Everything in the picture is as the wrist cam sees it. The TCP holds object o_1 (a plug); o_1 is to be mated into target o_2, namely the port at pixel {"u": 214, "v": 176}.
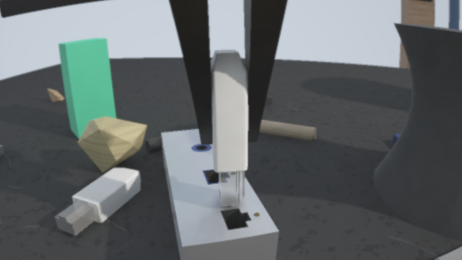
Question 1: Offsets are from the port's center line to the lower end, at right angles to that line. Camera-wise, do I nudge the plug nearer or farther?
farther
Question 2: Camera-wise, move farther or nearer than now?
Farther
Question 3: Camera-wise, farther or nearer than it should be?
Nearer
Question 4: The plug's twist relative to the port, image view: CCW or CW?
CW
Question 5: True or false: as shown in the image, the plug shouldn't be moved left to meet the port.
False
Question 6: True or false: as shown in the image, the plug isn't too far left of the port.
True
